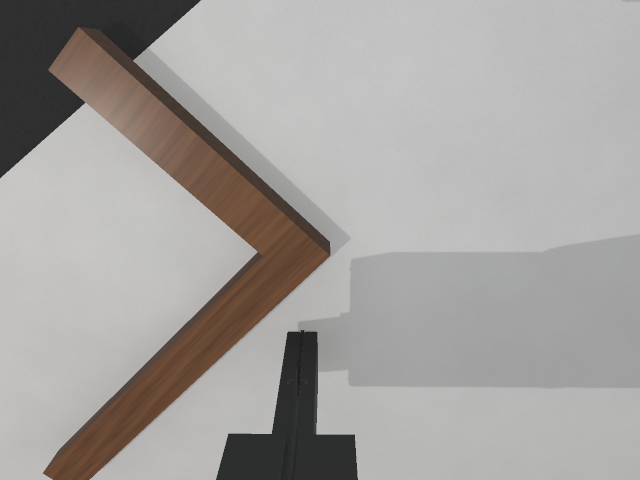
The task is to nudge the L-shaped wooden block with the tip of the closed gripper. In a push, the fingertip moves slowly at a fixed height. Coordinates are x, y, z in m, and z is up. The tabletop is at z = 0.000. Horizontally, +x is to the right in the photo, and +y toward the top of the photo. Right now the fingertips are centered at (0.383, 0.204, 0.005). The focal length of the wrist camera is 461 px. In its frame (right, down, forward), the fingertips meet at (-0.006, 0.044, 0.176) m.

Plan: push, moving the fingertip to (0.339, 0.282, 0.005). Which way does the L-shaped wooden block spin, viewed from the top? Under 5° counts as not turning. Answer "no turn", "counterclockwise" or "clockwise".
counterclockwise

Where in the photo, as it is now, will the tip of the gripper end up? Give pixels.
(164, 148)

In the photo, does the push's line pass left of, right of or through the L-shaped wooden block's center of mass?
Right of it

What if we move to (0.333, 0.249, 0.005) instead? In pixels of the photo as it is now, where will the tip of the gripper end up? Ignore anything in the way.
(156, 243)
